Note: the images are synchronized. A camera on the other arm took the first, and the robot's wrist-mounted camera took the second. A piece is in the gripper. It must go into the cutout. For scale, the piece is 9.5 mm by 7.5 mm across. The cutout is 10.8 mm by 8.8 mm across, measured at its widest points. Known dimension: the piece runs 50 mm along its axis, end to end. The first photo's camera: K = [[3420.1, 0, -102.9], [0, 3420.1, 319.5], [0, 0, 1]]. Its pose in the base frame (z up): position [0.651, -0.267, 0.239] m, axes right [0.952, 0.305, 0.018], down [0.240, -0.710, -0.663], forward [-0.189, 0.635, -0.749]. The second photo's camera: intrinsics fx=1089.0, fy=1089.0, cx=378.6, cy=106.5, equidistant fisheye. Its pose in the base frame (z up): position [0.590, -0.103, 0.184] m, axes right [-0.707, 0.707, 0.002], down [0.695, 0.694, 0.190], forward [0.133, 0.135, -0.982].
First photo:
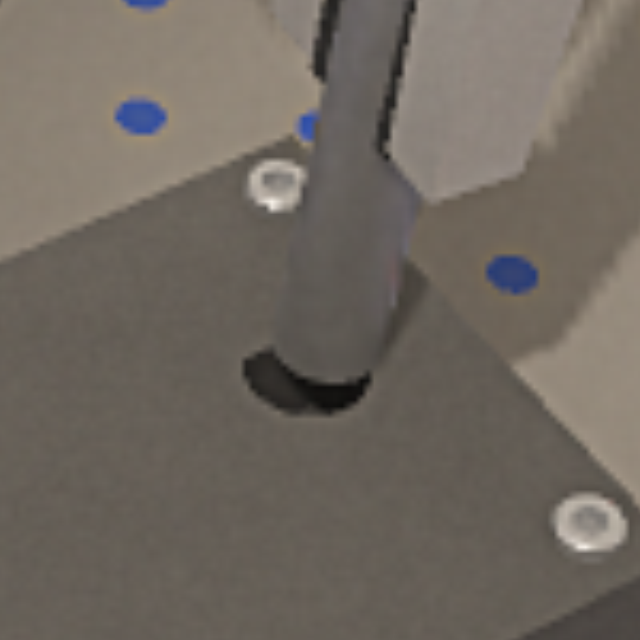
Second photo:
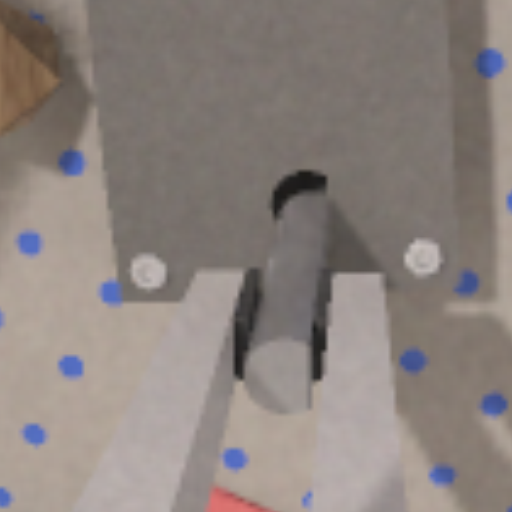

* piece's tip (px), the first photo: [326, 340]
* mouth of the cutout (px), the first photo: [306, 367]
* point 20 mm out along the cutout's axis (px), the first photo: [333, 202]
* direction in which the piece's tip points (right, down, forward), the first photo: [-0.07, 0.68, 0.73]
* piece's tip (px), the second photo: [310, 221]
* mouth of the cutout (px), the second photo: [306, 204]
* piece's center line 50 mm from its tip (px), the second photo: [285, 377]
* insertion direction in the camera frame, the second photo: [0.00, -0.19, 0.98]
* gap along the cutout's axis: 1.5 mm
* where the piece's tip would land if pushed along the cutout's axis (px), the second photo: [311, 218]
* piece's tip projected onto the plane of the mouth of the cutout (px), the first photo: [324, 352]
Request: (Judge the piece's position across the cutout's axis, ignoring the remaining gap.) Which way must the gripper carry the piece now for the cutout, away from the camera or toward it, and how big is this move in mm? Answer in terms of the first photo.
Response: Toward the camera, 1.9 mm.
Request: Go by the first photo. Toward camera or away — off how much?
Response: 1.9 mm away from the camera.
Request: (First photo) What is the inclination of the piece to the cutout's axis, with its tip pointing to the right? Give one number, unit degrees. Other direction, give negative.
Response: -2
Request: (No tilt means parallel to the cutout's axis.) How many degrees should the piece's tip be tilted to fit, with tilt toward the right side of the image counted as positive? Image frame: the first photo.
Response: 2°
